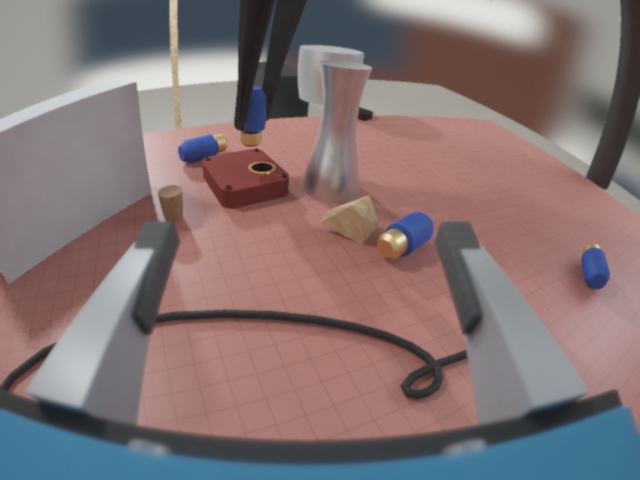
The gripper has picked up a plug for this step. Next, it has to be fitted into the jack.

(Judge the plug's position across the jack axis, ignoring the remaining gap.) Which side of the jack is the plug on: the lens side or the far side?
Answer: the far side
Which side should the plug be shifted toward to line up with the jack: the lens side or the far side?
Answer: the lens side
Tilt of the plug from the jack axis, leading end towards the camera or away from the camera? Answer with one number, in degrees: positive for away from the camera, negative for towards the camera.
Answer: -2.9
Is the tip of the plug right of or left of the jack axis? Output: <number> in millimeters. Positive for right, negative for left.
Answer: -9.1
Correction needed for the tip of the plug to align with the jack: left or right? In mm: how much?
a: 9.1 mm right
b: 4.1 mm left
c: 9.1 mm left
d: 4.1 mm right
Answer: a
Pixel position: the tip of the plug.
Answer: (251, 144)
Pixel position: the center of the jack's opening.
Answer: (262, 167)
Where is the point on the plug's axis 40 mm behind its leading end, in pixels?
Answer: (251, 96)
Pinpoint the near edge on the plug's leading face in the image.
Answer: (250, 146)
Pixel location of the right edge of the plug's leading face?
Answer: (258, 144)
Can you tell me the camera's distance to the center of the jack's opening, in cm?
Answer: 28.4 cm
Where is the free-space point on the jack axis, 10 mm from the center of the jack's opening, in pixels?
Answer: (262, 156)
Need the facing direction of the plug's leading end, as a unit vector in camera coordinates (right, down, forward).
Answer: [-0.07, 0.82, 0.57]
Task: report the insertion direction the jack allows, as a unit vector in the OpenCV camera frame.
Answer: [-0.08, 0.79, 0.61]
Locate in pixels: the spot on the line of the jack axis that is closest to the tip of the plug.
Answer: (262, 148)
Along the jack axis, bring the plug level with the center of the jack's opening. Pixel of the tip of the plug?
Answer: (251, 162)
